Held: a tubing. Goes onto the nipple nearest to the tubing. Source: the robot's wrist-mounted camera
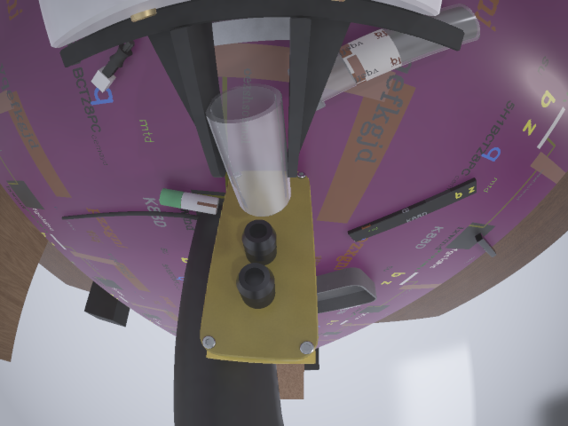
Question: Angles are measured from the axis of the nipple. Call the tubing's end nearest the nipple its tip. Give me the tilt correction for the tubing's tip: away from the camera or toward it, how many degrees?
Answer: Toward the camera, 5°

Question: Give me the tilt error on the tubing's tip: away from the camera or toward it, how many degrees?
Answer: Away from the camera, 5°

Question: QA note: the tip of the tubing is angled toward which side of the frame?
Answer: Right

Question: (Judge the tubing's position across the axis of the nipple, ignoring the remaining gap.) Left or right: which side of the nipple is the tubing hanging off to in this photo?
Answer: right

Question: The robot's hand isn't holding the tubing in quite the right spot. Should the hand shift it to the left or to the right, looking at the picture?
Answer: It should shift it to the left.

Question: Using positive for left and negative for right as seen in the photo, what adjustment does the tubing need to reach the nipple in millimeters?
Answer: +4.0 mm
